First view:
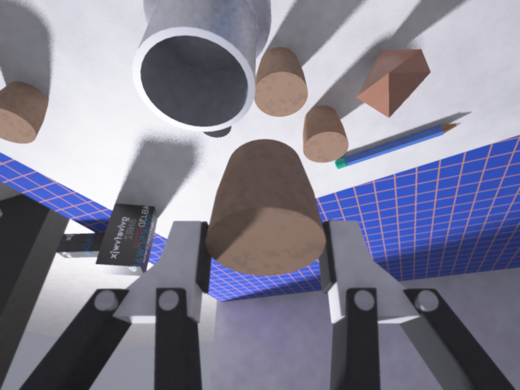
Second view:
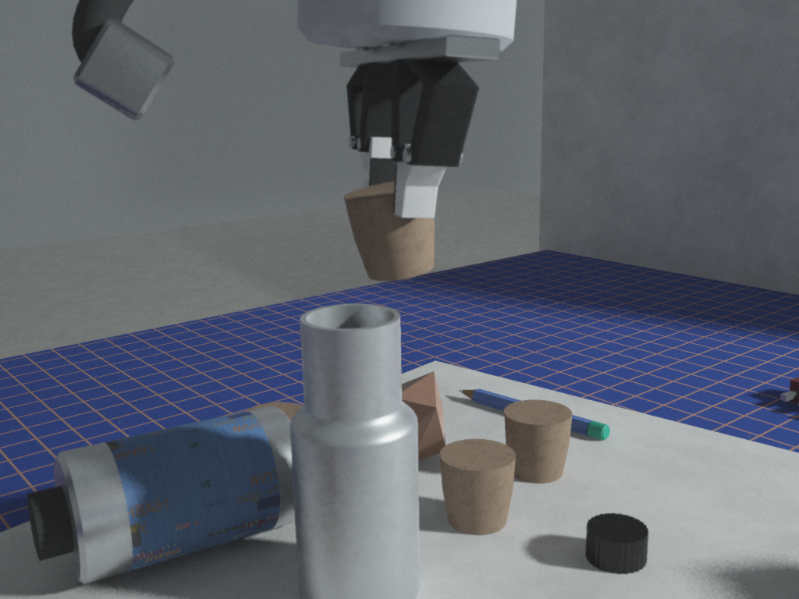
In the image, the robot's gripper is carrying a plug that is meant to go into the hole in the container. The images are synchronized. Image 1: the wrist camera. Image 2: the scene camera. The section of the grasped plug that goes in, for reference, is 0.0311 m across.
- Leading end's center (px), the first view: (264, 168)
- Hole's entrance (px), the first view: (195, 87)
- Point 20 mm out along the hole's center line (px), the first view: (186, 135)
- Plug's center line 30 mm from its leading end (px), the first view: (265, 240)
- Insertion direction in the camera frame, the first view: [0.00, -0.82, 0.57]
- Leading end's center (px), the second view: (401, 270)
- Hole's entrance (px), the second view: (350, 316)
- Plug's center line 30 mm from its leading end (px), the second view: (387, 194)
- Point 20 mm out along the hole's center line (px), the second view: (348, 261)
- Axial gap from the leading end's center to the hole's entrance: 0.010 m
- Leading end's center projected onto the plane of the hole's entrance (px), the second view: (401, 296)
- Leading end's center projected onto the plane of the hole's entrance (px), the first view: (264, 147)

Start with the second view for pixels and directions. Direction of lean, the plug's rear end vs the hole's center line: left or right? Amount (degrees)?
Left, 8 degrees

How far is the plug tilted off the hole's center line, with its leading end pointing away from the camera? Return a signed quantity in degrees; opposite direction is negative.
2

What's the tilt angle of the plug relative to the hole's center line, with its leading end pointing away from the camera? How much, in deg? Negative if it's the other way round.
2

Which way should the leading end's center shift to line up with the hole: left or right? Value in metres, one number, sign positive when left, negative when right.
0.019

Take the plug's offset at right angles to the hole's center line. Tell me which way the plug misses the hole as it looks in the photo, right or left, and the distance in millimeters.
Right, 19 millimeters

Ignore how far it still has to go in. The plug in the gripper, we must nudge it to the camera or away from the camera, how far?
To the camera, 27 mm.

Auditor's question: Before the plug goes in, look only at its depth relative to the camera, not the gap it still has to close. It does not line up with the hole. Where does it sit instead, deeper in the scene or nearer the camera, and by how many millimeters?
Deeper in the scene, 27 mm
